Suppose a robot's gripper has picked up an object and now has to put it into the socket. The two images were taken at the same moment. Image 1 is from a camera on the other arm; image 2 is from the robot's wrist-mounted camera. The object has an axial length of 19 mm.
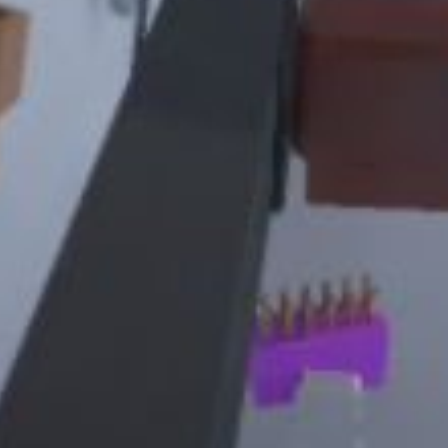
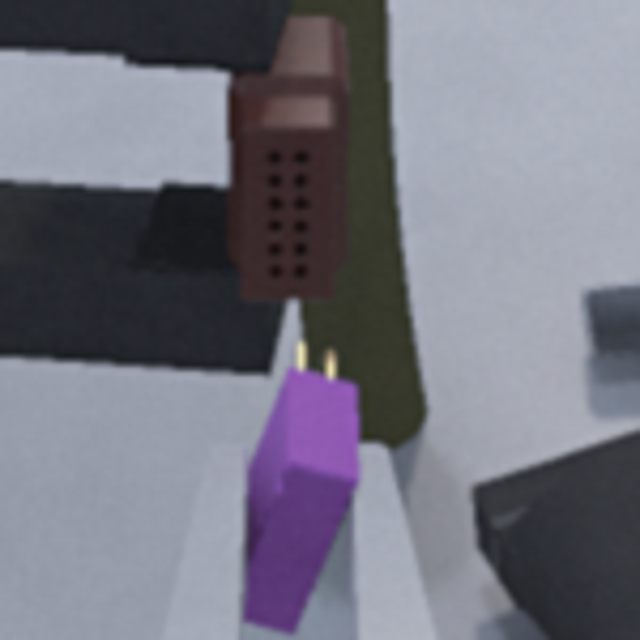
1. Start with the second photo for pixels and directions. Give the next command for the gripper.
Twist the object 19° anticlockwise, as seen from its rear end. Shift the object 0.5 mm to the left and 7.9 mm toward the viewer. Then slide it straight in.

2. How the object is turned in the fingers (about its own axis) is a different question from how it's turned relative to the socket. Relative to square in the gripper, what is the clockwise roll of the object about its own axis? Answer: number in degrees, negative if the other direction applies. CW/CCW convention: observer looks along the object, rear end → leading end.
19
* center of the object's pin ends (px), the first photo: (318, 292)
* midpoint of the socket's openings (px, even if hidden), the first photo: (398, 184)
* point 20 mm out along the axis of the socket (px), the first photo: (386, 297)
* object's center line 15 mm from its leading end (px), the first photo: (314, 364)
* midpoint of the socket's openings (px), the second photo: (287, 216)
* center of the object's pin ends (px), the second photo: (291, 408)
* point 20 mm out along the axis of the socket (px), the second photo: (286, 330)
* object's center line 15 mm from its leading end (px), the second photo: (291, 517)
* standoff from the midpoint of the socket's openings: 20.4 mm
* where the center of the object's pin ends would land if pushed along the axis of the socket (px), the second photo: (292, 286)
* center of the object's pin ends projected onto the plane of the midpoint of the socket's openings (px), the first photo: (324, 177)

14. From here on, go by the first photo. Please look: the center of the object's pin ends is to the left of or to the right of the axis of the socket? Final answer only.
left

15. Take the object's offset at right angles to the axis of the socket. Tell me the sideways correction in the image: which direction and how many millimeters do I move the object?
Right, 7.9 mm

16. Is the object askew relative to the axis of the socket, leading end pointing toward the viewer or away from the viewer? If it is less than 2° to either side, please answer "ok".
ok
